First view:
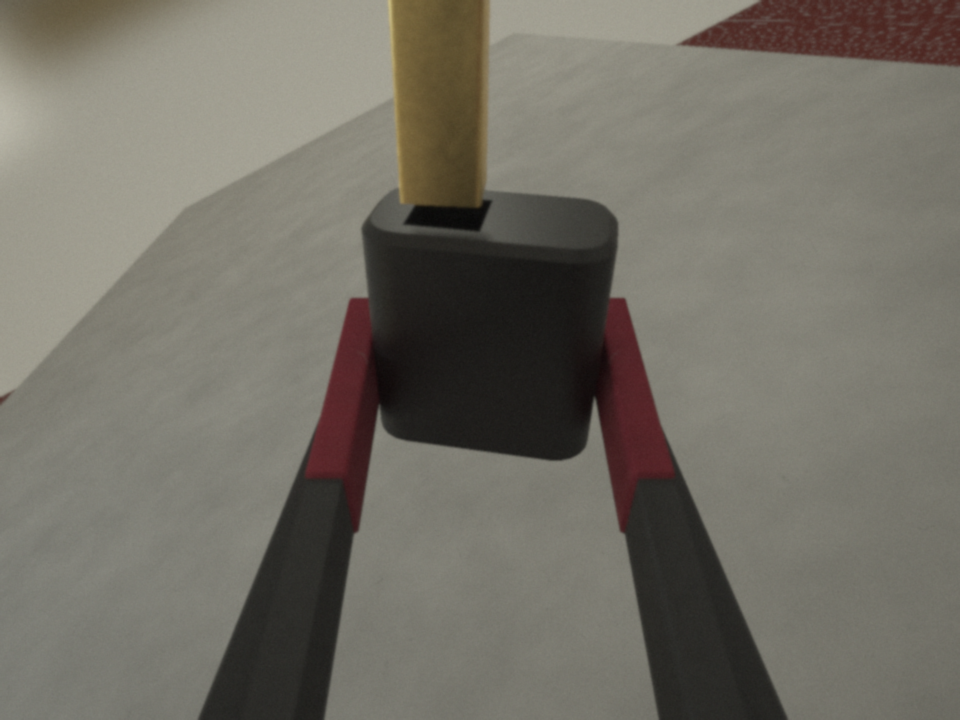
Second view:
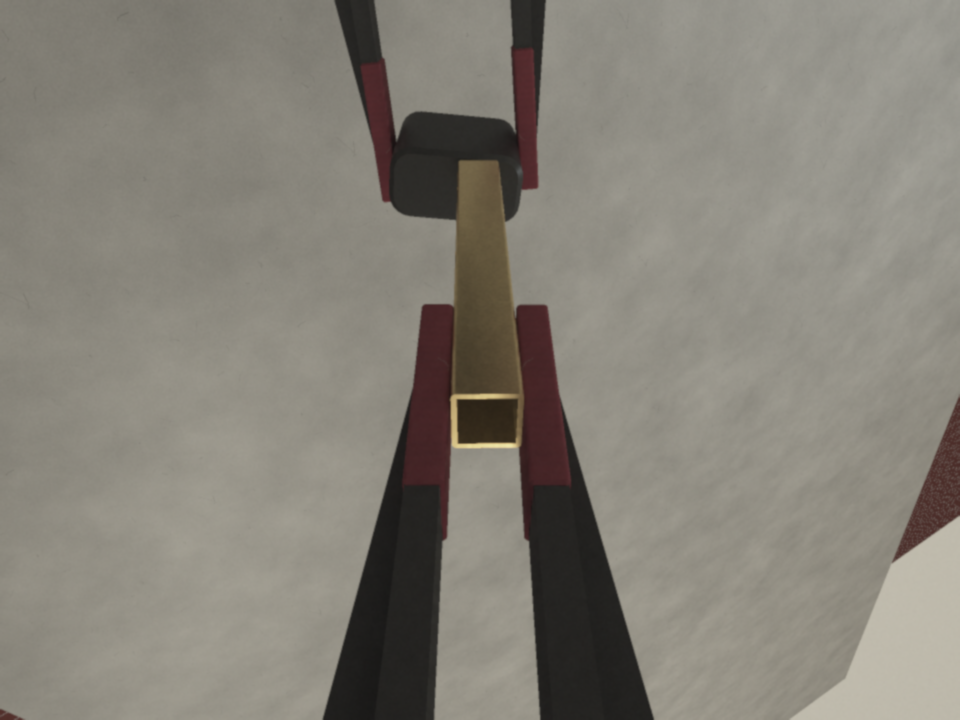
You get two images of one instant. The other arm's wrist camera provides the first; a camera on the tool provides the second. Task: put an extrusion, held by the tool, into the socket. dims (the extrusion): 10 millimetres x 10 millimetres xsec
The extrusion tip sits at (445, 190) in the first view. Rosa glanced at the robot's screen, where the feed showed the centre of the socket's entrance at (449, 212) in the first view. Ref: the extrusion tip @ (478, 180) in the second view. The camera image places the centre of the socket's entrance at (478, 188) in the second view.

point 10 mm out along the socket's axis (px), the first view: (448, 138)
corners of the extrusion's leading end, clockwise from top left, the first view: (412, 175), (487, 178), (480, 207), (398, 203)
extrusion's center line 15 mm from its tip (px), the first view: (442, 64)
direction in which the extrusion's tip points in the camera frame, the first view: [-0.01, 0.82, 0.57]
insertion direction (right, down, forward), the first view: [-0.01, 0.80, 0.60]
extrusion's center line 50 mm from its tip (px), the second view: (481, 280)
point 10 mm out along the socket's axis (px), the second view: (478, 202)
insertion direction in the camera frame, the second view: [-0.01, -0.57, 0.82]
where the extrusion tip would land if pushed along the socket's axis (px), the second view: (478, 174)
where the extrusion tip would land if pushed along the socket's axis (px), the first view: (445, 224)
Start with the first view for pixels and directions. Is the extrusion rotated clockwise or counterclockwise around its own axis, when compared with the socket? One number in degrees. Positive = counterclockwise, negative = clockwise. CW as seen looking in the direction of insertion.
5
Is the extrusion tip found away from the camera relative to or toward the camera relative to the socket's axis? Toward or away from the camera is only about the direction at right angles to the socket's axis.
toward
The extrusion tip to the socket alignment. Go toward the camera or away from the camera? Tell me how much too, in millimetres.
away, 3.7 mm
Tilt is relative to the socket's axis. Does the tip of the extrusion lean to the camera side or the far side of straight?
It leans to the camera side, by 2°.
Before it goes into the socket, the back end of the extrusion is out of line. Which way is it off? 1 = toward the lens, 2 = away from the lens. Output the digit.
2
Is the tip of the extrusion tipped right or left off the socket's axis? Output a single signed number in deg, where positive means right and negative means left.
0
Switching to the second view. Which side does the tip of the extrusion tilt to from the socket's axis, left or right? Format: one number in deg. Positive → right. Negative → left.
0
